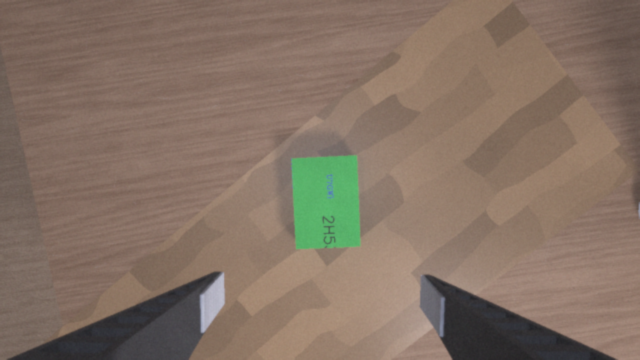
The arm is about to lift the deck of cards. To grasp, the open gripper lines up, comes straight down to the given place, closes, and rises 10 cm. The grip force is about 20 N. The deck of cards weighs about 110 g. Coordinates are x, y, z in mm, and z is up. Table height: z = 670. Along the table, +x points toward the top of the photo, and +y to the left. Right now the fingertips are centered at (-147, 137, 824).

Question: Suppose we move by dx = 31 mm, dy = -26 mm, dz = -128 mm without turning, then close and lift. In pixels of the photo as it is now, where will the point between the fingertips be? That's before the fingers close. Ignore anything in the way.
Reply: (347, 198)

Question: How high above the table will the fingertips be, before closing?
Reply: 26 mm

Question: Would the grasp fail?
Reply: Yes.
